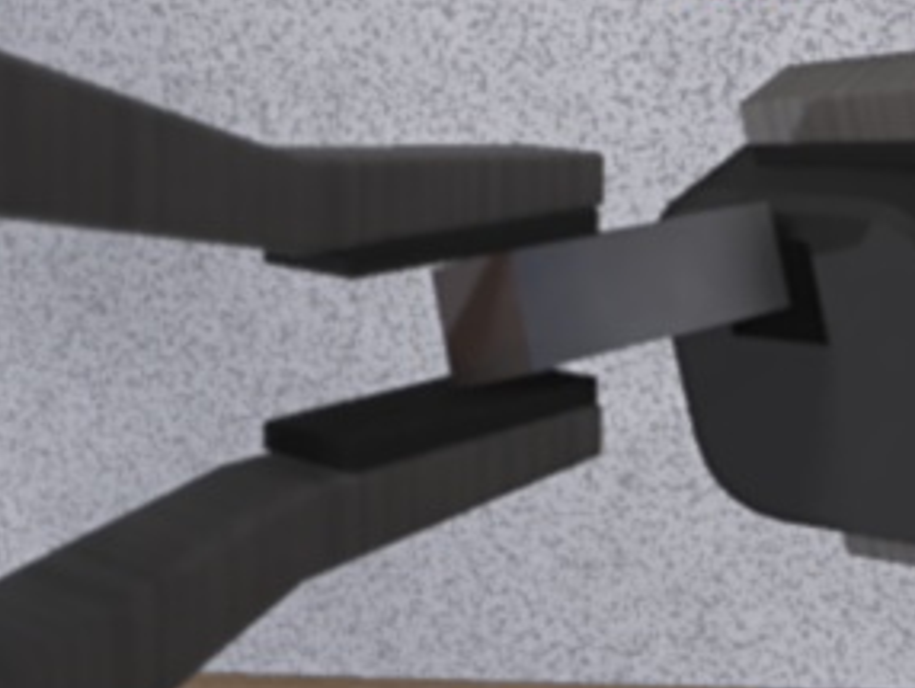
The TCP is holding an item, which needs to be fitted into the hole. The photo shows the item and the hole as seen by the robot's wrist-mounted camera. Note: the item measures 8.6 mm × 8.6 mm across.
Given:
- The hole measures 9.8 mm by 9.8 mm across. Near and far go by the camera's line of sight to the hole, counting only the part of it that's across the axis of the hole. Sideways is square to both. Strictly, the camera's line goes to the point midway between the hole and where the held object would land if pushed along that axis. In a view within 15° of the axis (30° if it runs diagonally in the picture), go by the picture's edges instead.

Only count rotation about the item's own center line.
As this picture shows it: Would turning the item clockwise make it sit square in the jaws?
Yes
